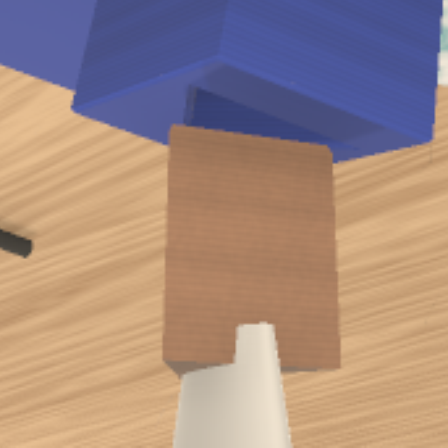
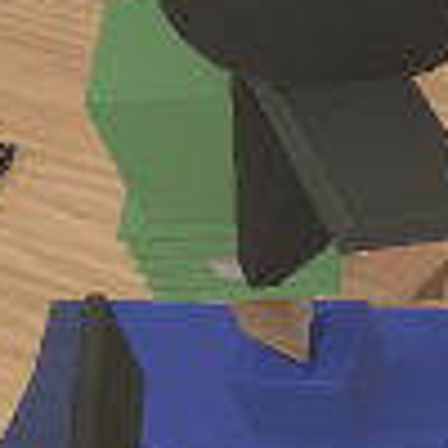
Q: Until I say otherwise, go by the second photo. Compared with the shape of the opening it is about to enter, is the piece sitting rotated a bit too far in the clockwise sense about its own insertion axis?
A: No

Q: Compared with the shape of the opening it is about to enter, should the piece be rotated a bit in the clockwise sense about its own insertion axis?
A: Yes

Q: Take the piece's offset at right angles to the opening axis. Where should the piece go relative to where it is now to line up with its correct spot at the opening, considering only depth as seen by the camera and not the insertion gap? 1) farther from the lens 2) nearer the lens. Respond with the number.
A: 2

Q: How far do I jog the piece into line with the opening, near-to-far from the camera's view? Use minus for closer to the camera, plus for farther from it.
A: -1.0 mm

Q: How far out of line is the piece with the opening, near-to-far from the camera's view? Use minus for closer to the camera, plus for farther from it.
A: +1.0 mm

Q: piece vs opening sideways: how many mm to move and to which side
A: 1.6 mm, right

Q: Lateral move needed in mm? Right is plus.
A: 1.6 mm

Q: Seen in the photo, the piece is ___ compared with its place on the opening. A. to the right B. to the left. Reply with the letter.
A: B

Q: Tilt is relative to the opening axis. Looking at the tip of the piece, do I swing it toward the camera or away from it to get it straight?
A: Toward
